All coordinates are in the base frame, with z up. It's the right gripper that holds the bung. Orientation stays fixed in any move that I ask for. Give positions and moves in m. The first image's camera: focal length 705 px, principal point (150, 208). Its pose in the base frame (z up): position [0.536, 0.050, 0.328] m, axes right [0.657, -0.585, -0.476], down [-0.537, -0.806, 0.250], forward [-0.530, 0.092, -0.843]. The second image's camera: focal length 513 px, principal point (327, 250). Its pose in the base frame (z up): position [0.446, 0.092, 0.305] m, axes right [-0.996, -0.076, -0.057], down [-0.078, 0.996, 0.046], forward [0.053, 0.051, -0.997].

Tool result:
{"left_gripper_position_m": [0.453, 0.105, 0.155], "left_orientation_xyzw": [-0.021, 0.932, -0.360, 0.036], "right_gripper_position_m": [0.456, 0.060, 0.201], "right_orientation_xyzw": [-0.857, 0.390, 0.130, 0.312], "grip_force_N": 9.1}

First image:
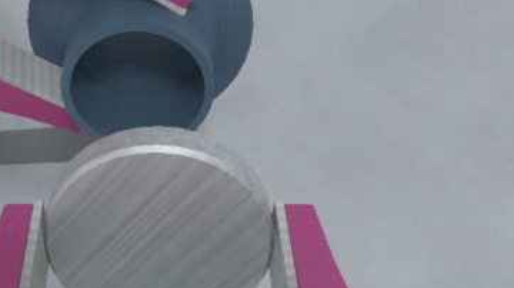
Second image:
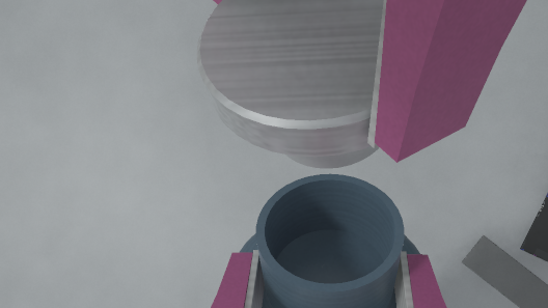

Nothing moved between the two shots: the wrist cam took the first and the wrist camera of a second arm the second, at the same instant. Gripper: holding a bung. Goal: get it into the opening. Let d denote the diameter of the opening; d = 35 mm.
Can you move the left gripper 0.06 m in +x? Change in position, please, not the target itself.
[0.060, 0.000, 0.000]

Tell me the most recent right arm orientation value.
[-0.857, 0.390, 0.130, 0.312]

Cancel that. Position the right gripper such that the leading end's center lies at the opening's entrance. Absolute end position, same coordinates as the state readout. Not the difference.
[0.455, 0.085, 0.182]
